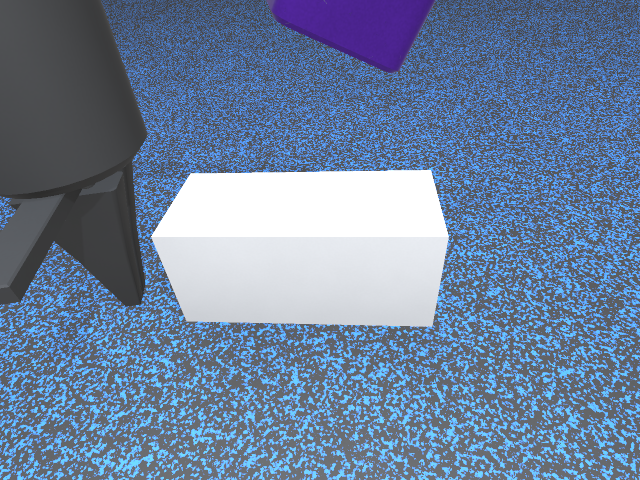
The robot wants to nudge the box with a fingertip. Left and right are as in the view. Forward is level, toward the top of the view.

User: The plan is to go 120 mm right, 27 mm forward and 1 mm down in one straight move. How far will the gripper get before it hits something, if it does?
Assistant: About 10 mm
